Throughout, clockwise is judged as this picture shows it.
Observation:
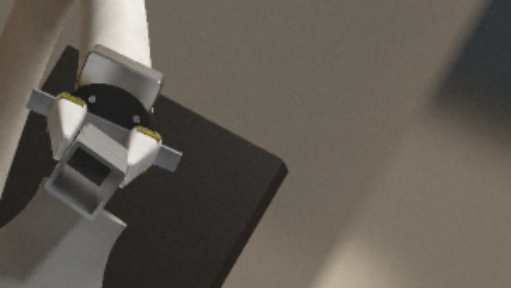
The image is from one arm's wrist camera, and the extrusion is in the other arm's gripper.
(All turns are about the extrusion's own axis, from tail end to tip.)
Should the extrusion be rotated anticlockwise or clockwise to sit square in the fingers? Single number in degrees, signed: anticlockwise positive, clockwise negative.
12
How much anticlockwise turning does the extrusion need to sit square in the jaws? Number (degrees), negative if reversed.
12
